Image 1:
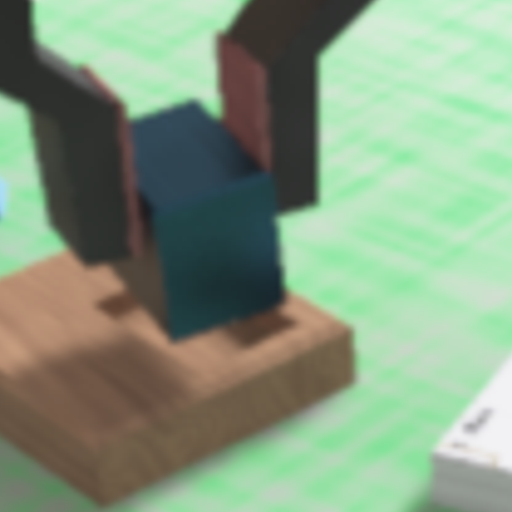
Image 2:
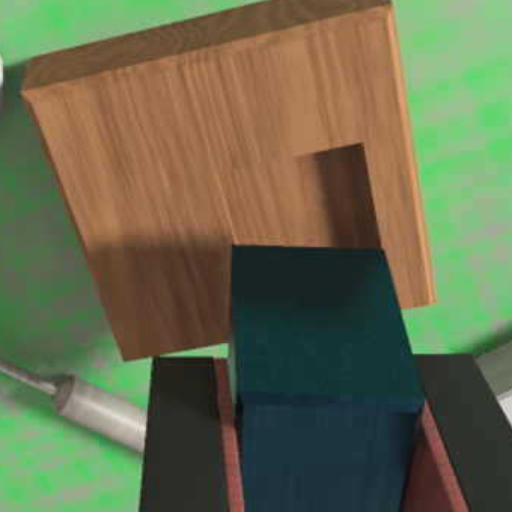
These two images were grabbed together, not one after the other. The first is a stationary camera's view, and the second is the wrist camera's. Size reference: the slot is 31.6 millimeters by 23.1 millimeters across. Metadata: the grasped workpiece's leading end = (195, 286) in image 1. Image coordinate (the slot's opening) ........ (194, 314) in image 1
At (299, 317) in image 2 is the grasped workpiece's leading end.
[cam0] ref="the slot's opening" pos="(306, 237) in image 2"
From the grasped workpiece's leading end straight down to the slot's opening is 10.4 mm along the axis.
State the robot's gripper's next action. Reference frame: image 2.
Swing the grasped workpiece's tail end 4° to the right, pivoting on its leading end. Roll it 14° anticlockwise, as seen from its tail end. Shift the grasped workpiece 0.40 cm to the right and 0.66 cm nearer to the camera. Then push it straight in.
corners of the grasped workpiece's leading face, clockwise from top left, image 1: (110, 265), (214, 230), (282, 307), (175, 345)
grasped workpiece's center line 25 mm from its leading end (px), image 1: (178, 165)
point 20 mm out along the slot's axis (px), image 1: (186, 217)
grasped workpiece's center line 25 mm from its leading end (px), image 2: (318, 463)
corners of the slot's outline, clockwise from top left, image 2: (215, 173), (363, 141), (390, 295), (256, 321)
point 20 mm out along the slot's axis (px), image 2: (330, 327)
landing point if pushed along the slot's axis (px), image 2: (289, 272)
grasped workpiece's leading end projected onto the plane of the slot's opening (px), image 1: (199, 336)
